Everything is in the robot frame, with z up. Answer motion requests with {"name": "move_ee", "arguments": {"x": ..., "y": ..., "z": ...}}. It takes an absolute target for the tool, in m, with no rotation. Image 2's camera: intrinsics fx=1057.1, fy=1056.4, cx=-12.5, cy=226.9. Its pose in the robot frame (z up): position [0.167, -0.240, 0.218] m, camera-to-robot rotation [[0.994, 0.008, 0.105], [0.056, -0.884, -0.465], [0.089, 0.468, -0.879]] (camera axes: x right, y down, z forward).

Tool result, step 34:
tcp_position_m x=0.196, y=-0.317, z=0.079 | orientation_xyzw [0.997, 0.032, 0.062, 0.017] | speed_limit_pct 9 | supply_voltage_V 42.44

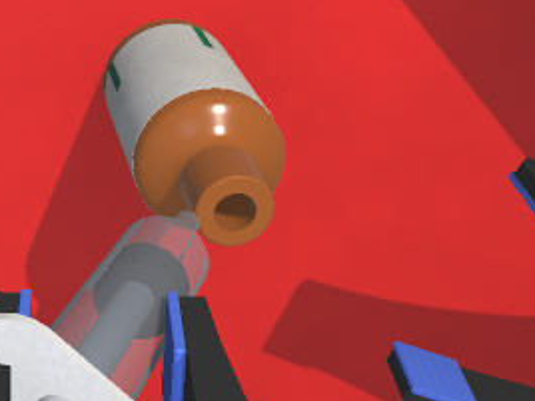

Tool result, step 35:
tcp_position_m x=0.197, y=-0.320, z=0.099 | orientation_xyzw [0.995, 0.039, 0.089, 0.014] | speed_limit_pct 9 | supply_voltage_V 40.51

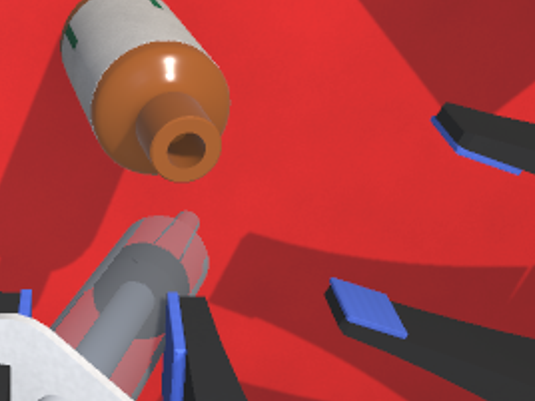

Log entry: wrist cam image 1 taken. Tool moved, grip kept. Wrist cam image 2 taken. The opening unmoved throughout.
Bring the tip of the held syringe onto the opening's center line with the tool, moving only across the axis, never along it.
{"name": "move_ee", "arguments": {"x": 0.205, "y": -0.320, "z": 0.099}}
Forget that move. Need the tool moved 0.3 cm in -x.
{"name": "move_ee", "arguments": {"x": 0.194, "y": -0.320, "z": 0.099}}
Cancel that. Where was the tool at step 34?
x=0.196, y=-0.317, z=0.079
